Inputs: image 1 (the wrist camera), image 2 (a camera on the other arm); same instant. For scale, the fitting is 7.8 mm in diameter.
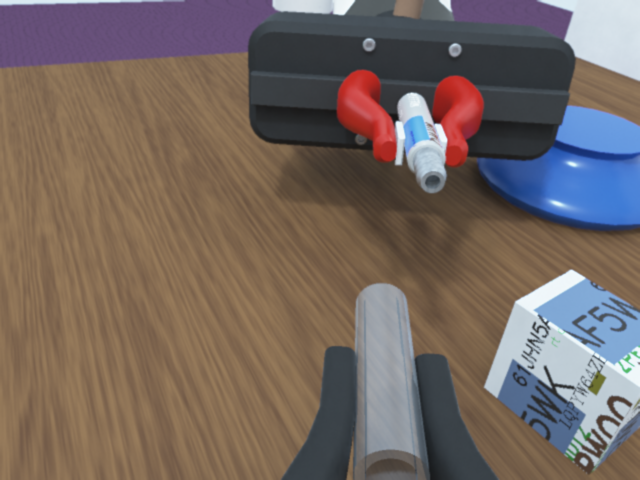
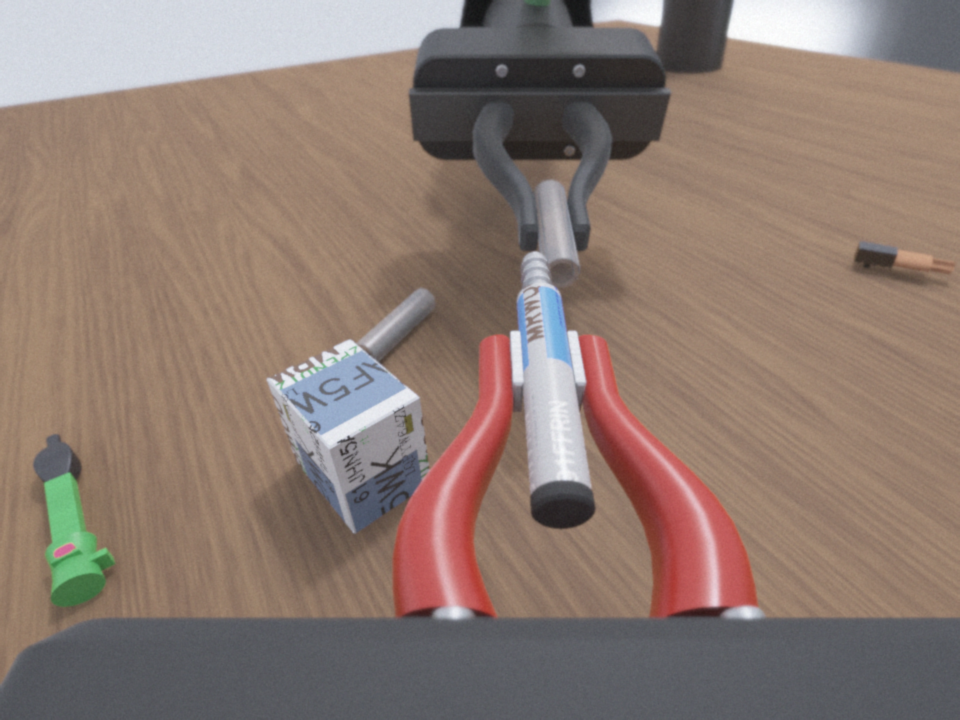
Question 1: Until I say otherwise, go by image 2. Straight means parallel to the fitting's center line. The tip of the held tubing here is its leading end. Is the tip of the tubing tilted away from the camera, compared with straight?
Yes
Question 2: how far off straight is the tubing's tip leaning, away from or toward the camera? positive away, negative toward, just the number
+1.9°
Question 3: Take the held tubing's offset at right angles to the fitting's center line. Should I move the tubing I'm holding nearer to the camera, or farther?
I should move it nearer.
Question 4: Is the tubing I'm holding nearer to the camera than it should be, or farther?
It's farther than it should be.
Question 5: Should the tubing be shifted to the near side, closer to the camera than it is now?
Yes
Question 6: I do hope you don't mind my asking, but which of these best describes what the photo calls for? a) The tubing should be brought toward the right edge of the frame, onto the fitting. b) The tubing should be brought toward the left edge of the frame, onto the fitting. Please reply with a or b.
b
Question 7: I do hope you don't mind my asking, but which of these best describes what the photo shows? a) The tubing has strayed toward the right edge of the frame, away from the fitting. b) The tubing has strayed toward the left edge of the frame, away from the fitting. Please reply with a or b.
a
